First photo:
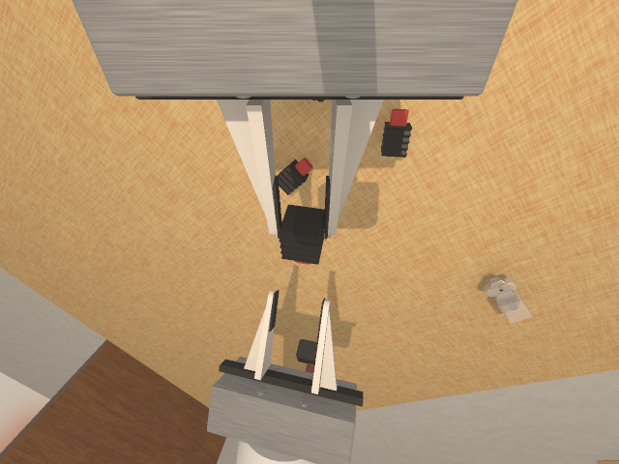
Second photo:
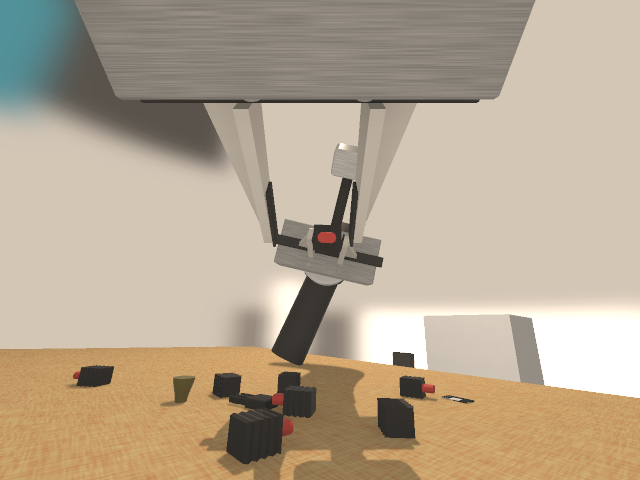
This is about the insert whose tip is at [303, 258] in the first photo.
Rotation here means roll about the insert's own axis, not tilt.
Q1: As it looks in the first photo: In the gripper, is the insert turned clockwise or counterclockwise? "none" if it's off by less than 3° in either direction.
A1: Clockwise

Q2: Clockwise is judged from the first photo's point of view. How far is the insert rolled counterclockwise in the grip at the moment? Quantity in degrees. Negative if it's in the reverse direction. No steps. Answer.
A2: -11

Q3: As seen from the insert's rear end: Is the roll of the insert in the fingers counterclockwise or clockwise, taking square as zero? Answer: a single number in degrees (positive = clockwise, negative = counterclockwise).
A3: 11

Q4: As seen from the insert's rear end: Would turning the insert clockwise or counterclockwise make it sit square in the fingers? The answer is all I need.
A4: Counterclockwise
